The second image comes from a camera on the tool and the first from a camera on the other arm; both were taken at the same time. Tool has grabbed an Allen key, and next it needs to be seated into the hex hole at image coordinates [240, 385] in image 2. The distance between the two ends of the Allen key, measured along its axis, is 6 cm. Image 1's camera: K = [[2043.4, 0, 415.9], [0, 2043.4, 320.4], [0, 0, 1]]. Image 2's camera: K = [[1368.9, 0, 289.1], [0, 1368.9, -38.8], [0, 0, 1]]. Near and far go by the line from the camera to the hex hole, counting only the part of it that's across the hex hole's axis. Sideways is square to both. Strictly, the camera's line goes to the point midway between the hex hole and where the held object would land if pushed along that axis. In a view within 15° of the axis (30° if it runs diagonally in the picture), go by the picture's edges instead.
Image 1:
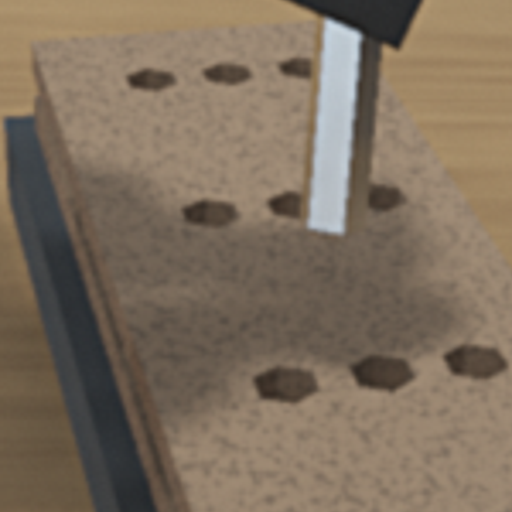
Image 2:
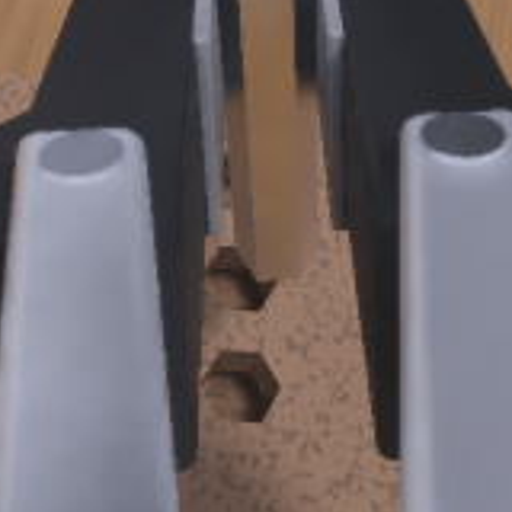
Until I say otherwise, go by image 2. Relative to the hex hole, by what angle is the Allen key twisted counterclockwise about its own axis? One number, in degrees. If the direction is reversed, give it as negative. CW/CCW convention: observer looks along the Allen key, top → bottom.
0
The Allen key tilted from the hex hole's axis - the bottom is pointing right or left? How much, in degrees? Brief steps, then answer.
Bottom at [277, 251]
30 mm back along its center line: [268, 47]
If it were straight, that would be at [354, 83]
The difference has a component of 94.2 px left
At about 12.48 px/mm, that's 94.2 / 12.48 = 7.5 mm
Its top leans asin(7.5 / 30) = 14° that way, so its bottom points right
=> 14 degrees right
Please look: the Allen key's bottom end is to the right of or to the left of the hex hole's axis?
Left
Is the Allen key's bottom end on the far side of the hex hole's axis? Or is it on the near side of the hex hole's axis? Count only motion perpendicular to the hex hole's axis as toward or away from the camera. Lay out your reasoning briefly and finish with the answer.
Image 2: bottom at [277, 251], hex hole at [240, 385]
Image 1: bottom at [332, 227], hex hole at [286, 384]
Let g be the gap along the axis, d the offset away from image 2's camera, and s the offset to the right in image 2
s ≈ -2.5 mm
In image 2 it looks 12.6 mm out along the axis: 0.4 g + 0.92 d + 0.02 s = 12.6
In image 1 it looks 18.5 mm out along the axis: 0.83 g - 0.1 d - 0.55 s = 18.5
Solving: g = 21.2 mm, d = 4.5 mm
=> Far side
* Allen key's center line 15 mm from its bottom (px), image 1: [343, 102]
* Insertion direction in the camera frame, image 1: [-0.05, 0.85, 0.53]
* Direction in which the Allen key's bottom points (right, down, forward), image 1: [-0.09, 0.95, 0.30]
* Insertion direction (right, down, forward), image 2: [-0.21, 0.61, 0.77]
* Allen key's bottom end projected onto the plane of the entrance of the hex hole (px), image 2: [237, 338]
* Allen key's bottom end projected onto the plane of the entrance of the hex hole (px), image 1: [327, 378]
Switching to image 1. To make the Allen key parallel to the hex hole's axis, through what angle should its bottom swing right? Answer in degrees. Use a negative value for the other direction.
3
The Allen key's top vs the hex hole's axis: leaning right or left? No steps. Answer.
Right
